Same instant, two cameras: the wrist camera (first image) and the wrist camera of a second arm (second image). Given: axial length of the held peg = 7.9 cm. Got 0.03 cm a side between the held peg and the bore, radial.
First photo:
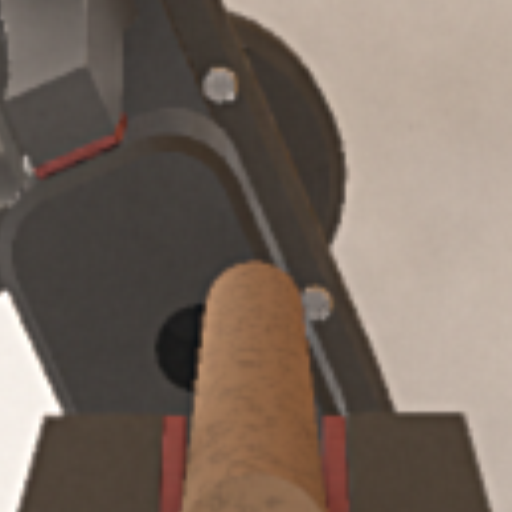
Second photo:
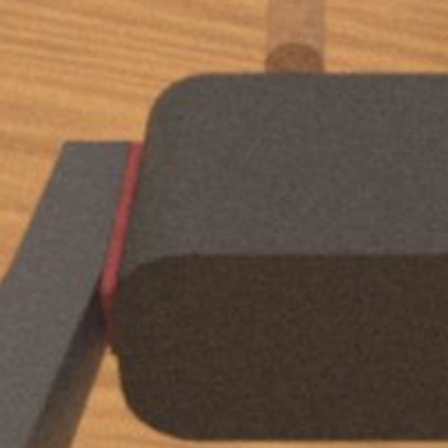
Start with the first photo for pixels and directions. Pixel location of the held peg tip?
(254, 310)

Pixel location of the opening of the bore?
(200, 349)

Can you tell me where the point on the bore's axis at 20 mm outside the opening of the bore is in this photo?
(199, 389)

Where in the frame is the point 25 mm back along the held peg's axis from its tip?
(254, 364)

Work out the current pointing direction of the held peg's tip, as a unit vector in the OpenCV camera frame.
[-0.01, -0.12, 0.99]

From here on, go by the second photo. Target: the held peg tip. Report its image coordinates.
(294, 67)

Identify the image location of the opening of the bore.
(342, 174)

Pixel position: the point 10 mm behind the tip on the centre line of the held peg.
(295, 26)

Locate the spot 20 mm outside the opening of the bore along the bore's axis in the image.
(343, 73)

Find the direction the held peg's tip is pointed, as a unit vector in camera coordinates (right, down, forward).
[0.02, 0.58, -0.81]

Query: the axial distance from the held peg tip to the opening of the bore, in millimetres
33.0

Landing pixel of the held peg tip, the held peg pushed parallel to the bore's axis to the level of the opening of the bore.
(284, 228)

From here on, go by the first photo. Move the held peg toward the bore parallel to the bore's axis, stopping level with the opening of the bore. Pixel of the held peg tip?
(247, 253)

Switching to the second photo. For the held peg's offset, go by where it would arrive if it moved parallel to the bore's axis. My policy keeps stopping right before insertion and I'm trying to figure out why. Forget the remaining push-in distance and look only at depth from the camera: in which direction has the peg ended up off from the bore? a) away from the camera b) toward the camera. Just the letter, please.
a

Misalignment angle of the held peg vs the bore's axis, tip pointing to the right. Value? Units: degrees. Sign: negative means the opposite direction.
1

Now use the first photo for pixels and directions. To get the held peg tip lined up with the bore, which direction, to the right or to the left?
Left

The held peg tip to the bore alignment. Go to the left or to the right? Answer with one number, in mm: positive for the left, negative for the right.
4.9

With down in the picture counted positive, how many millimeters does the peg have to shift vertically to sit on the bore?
9.8 mm

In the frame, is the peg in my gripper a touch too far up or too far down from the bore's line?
up
